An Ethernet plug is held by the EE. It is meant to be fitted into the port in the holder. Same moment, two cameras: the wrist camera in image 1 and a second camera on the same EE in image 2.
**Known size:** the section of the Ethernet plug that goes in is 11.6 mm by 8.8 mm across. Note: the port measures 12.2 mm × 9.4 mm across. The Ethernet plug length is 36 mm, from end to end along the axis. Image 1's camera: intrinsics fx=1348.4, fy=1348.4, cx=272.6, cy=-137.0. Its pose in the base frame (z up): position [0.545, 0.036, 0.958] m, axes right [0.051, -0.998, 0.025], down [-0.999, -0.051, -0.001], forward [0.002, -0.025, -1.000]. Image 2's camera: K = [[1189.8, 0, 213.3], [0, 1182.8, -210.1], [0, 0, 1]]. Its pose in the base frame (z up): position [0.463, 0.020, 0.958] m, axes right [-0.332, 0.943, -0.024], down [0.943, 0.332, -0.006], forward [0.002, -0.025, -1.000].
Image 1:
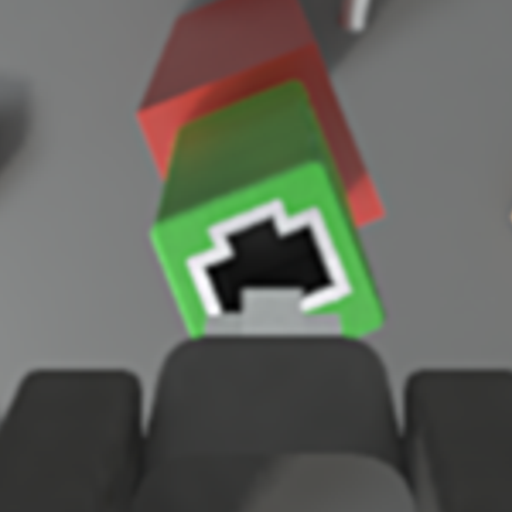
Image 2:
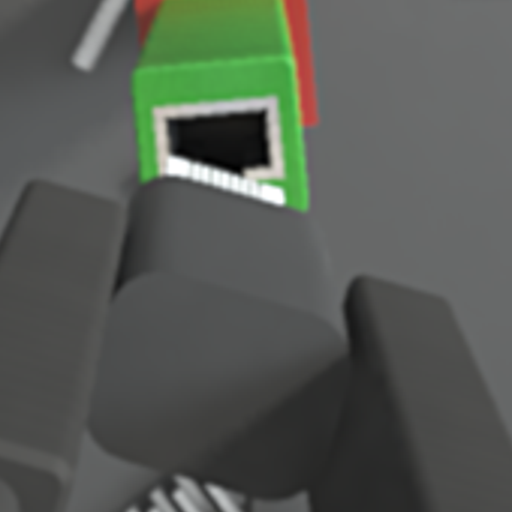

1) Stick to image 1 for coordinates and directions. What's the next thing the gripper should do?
Twist the Ethernet plug 22° counterclockwise, as seen from its tail end. Then slide it straight in.
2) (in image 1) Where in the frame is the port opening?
(269, 276)
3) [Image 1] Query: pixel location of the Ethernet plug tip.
(273, 350)
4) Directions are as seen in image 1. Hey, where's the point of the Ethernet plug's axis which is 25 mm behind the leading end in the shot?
(273, 480)
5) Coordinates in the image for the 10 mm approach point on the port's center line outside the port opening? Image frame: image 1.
(271, 307)
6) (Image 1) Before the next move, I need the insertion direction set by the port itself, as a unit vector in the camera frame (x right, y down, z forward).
[-0.03, 0.00, 1.00]
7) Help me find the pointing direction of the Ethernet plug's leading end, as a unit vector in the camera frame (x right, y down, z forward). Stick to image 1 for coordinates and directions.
[0.00, 0.00, 1.00]
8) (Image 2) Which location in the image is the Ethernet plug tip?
(215, 204)
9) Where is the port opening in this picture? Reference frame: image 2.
(218, 142)
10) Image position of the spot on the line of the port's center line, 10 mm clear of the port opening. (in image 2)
(216, 169)
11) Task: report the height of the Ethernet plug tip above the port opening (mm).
21.4 mm
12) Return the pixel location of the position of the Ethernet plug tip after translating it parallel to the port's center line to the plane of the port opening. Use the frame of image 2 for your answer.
(219, 142)
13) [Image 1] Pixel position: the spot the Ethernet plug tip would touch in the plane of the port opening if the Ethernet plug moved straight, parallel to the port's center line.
(267, 276)
